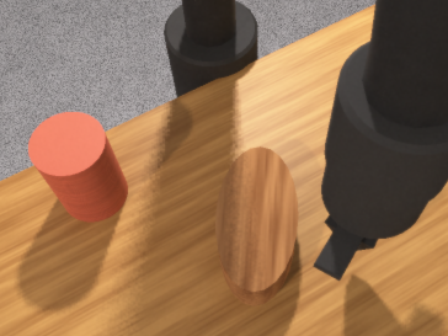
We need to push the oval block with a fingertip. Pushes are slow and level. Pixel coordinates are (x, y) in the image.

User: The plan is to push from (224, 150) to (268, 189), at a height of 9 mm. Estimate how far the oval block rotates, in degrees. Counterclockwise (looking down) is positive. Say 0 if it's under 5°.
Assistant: -18
